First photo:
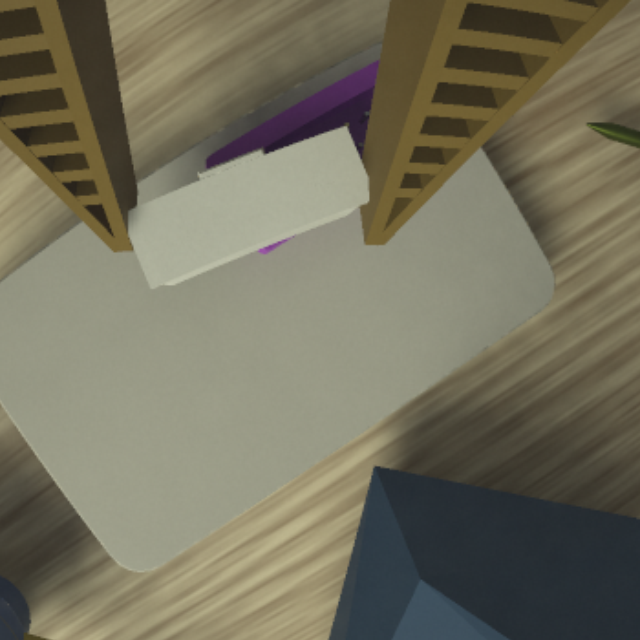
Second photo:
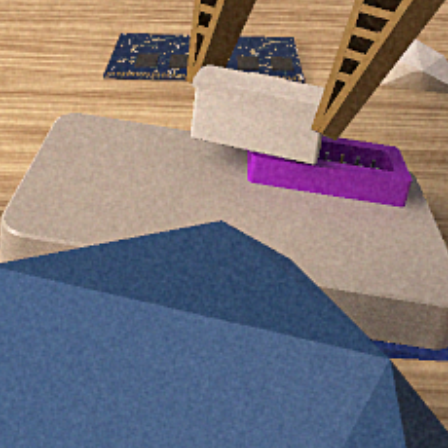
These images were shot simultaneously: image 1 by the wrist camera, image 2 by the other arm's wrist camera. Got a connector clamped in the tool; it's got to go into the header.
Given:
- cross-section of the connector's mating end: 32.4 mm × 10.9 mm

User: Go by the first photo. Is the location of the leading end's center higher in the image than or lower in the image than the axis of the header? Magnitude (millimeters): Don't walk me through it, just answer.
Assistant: Lower, 13.3 mm

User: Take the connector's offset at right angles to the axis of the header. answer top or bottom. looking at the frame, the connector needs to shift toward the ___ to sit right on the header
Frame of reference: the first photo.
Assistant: top

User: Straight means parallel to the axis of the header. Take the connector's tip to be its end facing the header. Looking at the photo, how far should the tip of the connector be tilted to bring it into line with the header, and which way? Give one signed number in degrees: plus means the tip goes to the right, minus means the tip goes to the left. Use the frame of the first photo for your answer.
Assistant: -2°

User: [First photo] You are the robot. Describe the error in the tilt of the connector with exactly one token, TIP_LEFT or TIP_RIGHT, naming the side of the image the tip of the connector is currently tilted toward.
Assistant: TIP_RIGHT

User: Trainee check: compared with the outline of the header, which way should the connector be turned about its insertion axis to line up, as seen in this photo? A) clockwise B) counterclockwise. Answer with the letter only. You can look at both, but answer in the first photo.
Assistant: B

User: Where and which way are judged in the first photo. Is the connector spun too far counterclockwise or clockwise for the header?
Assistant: Clockwise

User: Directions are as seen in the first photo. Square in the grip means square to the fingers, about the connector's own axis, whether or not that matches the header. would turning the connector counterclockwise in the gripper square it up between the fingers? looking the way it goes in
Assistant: no

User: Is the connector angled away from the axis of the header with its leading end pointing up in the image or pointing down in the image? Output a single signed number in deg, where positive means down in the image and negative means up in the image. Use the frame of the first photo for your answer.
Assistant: -2
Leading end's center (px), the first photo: [247, 218]
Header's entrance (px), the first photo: [335, 144]
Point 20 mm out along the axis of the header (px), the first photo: [359, 107]
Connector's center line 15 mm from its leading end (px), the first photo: [248, 204]
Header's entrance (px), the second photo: [328, 151]
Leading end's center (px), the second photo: [255, 142]
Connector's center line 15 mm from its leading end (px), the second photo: [263, 88]
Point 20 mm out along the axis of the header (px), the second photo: [344, 81]
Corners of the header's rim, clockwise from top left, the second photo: [266, 131], [387, 151], [395, 172], [267, 151]
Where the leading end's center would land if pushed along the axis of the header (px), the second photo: [254, 145]
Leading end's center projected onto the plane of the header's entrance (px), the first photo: [247, 219]

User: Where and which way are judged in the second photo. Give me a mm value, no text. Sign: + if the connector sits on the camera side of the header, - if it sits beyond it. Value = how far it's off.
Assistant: 6.1

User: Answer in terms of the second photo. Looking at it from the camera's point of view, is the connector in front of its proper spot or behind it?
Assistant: front

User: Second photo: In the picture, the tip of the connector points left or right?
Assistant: right

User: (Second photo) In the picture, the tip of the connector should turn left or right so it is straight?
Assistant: left

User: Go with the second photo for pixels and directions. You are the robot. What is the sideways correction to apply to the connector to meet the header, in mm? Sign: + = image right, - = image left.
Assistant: +18.7 mm

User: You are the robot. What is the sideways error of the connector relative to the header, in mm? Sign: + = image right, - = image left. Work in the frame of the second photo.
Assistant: -18.7 mm
